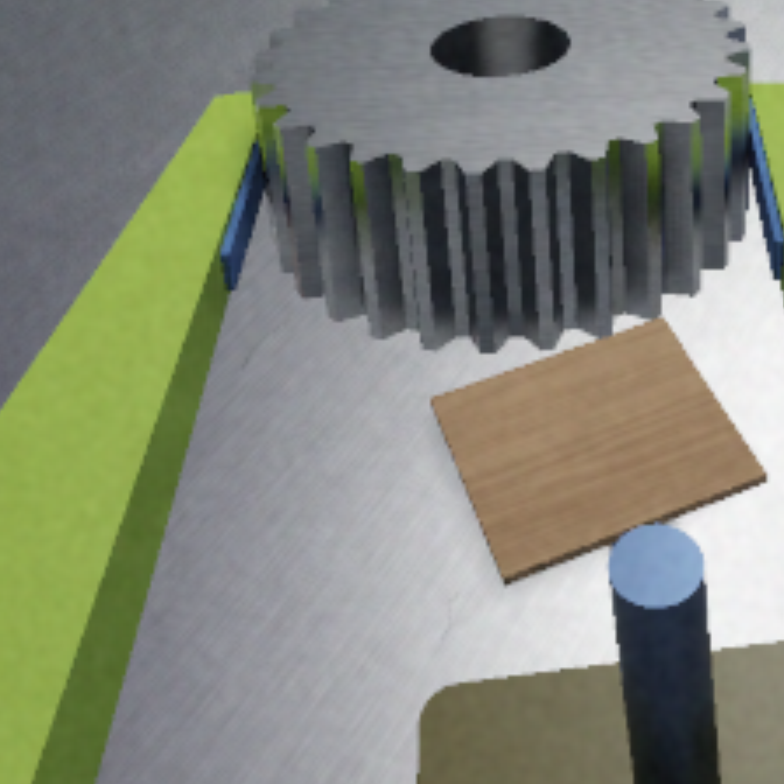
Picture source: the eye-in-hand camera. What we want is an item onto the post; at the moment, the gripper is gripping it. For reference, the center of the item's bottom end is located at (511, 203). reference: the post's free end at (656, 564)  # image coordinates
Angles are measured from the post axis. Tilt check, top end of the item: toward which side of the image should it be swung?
Left
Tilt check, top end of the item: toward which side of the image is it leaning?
Right
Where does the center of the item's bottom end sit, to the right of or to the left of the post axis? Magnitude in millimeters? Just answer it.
left, 12.5 mm
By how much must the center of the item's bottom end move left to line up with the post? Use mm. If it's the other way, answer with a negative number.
-12.5
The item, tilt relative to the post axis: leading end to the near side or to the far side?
near side
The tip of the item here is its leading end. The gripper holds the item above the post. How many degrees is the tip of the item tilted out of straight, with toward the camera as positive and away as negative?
+6°
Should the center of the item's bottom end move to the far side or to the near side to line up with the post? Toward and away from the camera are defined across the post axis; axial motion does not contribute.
far side
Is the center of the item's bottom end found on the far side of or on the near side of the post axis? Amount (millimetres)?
near side, 7.1 mm
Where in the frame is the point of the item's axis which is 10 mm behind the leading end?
(505, 124)
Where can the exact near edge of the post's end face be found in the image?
(662, 607)
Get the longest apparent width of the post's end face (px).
97 px
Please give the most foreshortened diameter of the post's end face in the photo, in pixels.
83 px
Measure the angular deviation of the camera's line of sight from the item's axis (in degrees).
58 deg
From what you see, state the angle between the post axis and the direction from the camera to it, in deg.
38 deg
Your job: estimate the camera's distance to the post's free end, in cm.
21.3 cm
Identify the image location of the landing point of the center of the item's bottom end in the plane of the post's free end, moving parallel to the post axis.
(571, 620)
